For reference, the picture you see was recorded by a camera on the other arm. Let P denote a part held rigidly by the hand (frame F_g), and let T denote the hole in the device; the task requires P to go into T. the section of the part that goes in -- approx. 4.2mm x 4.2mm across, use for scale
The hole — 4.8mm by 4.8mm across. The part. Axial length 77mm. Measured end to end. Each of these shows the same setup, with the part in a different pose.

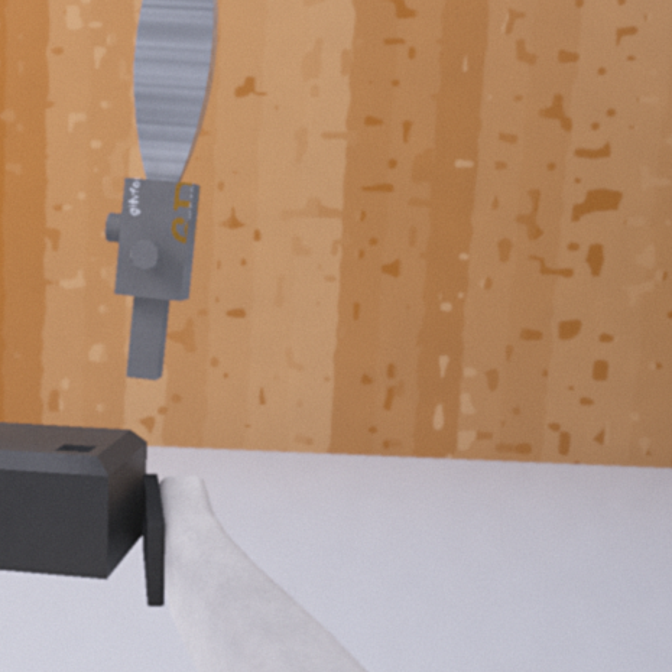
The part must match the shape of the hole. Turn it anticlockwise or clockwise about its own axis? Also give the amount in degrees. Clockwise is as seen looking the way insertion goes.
0°
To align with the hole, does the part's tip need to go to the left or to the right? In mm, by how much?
9 mm left
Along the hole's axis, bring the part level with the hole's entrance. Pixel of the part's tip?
(142, 452)

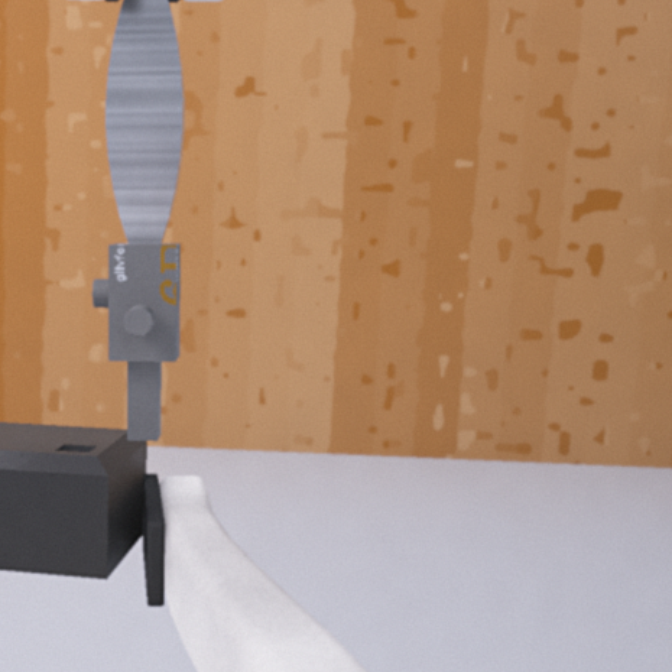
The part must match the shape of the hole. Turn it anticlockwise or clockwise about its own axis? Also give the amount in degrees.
5° clockwise
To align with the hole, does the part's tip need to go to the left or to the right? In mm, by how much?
9 mm left
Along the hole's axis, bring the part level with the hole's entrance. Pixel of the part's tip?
(144, 452)

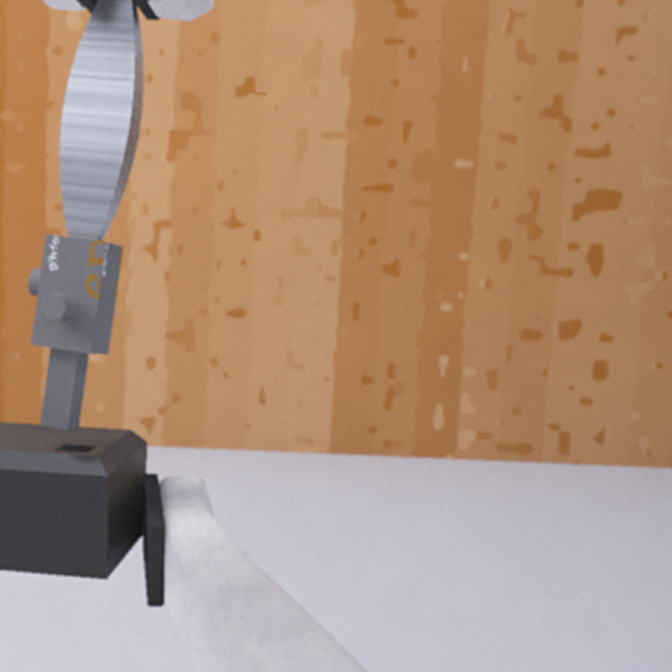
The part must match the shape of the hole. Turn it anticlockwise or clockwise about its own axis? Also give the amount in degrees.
7° anticlockwise
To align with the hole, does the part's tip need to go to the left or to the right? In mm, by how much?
2 mm right
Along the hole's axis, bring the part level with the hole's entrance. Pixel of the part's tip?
(59, 445)

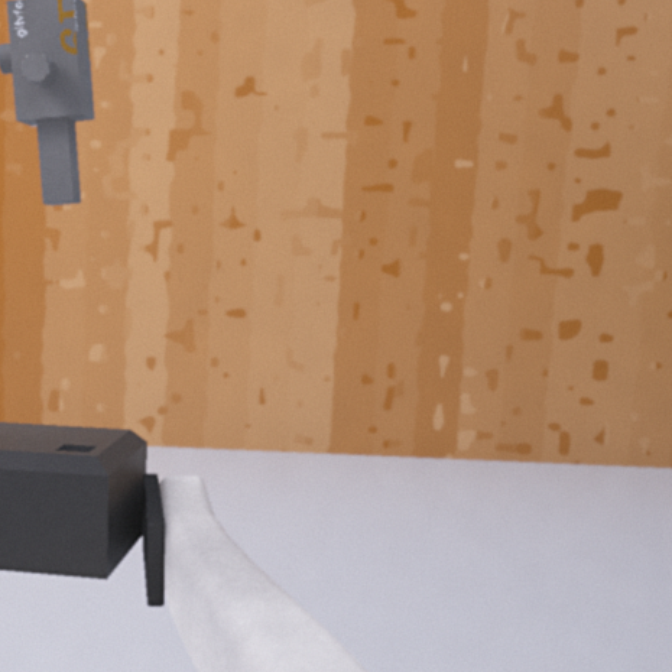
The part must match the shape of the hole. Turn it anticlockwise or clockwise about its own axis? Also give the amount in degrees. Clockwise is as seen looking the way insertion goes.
0°
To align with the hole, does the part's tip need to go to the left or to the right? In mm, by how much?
2 mm right
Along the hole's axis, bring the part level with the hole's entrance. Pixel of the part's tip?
(60, 448)

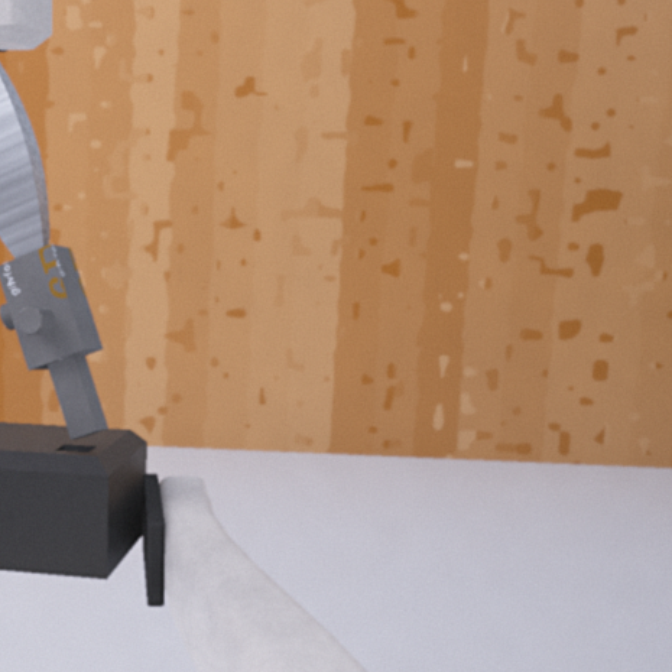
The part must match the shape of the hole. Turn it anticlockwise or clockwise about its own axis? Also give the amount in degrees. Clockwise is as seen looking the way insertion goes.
8° anticlockwise
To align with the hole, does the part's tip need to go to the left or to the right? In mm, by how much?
2 mm left
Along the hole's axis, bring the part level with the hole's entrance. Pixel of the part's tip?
(89, 447)
